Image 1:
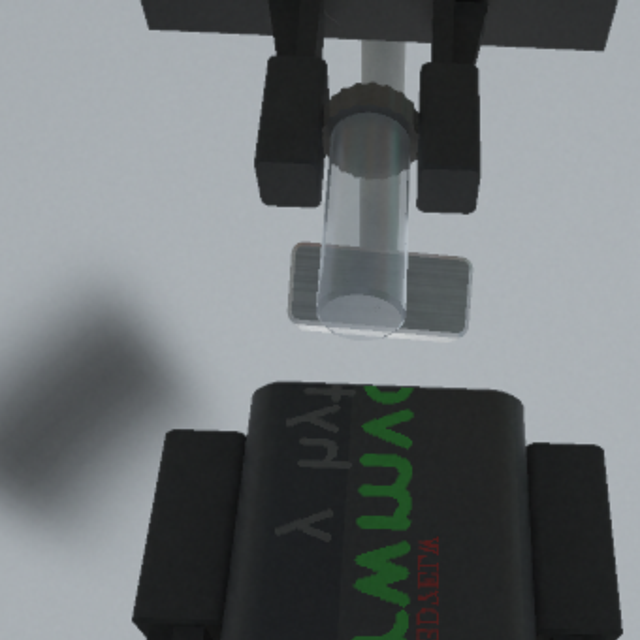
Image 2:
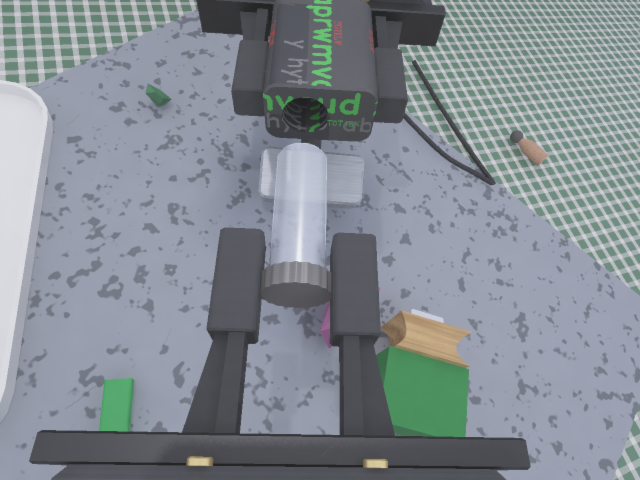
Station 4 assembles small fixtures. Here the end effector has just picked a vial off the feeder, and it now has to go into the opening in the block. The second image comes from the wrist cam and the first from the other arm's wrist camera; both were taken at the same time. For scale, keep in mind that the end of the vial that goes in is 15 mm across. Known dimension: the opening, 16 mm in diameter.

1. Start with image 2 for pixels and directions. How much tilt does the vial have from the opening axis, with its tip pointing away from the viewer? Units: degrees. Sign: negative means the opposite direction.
-2.8
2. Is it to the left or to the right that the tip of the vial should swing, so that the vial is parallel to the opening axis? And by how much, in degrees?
0.0°
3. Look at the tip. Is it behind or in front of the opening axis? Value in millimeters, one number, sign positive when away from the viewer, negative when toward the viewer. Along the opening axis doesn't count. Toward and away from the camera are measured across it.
-5.9
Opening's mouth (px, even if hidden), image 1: (354, 425)
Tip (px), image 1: (360, 318)
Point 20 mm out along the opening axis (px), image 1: (360, 316)
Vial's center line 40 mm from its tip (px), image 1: (370, 141)
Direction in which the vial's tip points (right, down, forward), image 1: [-0.01, 0.90, -0.43]
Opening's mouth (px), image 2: (305, 115)
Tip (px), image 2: (302, 157)
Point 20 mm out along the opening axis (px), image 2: (303, 160)
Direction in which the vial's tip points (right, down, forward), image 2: [0.01, -0.88, 0.47]
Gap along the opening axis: 24.0 mm
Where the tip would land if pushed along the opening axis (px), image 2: (304, 102)
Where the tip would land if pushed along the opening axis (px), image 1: (353, 444)
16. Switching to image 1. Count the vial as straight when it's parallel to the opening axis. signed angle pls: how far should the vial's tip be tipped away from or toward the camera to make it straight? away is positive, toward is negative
-2.8°
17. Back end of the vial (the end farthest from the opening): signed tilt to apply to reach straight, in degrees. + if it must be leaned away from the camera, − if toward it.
2.8°
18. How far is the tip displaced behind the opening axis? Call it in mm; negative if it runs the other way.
5.9
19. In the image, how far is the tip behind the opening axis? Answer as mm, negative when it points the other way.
5.9
